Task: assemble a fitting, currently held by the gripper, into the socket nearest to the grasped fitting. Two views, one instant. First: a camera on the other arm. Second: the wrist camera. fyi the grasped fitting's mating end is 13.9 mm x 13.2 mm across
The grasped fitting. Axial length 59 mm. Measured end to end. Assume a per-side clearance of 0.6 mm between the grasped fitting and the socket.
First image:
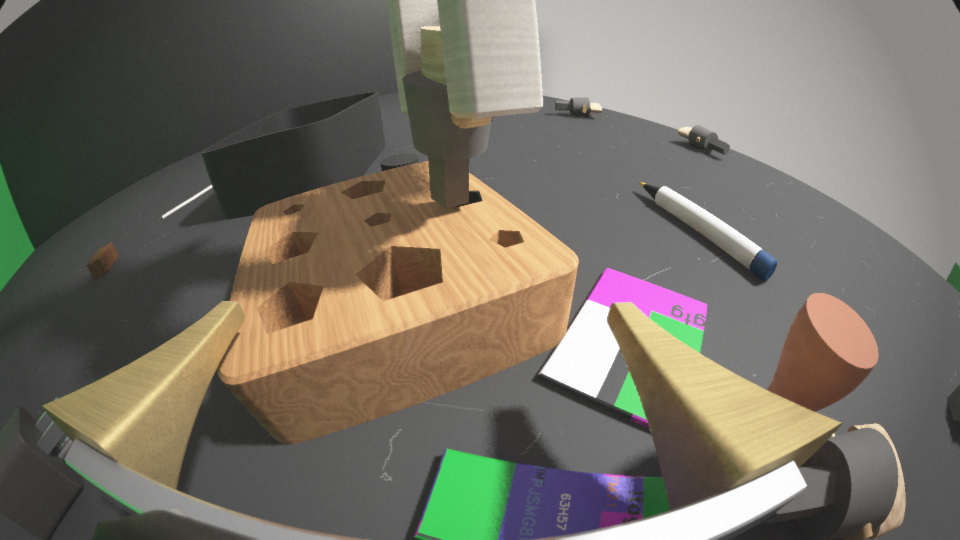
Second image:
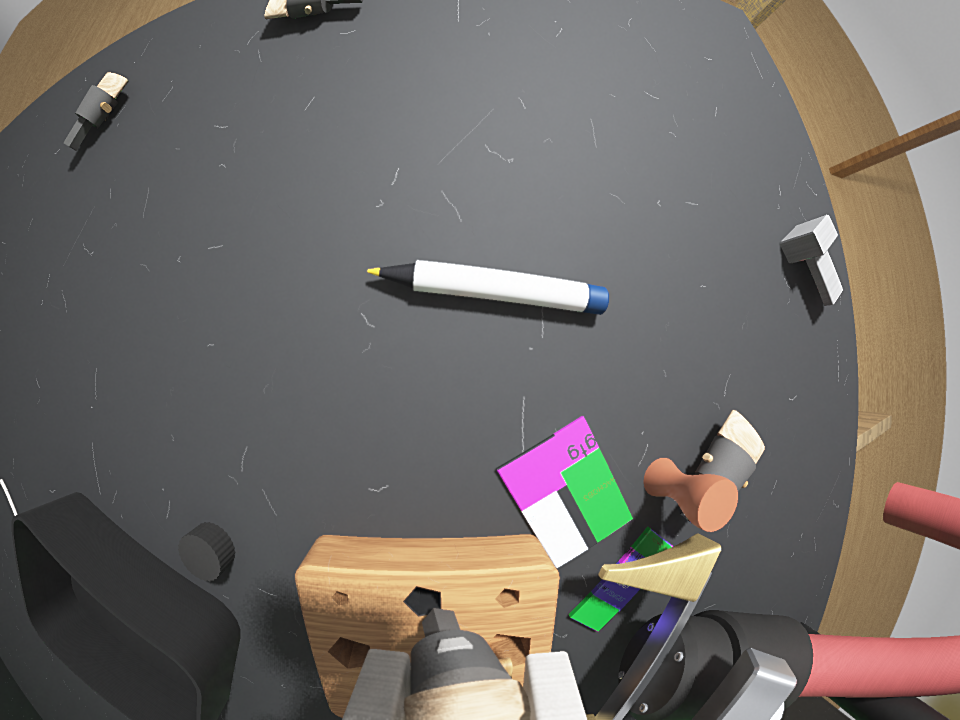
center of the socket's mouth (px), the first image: (462, 197)
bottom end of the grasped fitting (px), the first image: (451, 197)
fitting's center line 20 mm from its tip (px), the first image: (449, 146)
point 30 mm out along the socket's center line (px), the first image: (457, 120)
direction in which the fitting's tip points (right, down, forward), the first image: [-0.02, 0.71, 0.71]
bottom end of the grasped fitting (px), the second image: (439, 619)
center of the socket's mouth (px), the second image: (424, 601)
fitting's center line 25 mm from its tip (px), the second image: (451, 658)
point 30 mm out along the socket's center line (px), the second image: (423, 649)
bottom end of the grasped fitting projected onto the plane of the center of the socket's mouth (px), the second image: (439, 614)
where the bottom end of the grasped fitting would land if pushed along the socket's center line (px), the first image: (451, 207)
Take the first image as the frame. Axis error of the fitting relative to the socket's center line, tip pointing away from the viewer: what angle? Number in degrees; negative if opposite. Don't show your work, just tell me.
7
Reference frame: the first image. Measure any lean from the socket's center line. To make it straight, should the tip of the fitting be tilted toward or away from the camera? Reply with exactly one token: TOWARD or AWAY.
TOWARD
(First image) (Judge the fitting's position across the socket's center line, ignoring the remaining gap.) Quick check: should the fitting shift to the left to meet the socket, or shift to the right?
It should shift to the right.
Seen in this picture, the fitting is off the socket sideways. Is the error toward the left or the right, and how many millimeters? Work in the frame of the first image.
Toward the left, 4 mm
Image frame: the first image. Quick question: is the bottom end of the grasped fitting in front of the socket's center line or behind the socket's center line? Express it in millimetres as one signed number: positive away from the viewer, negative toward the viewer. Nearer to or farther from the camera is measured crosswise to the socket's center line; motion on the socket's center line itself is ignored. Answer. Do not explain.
-8
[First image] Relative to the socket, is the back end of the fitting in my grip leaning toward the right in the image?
Yes
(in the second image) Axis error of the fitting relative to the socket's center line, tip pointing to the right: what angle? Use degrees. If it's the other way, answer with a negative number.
-8
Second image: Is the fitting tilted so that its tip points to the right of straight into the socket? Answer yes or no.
no
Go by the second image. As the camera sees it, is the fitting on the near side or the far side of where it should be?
the far side
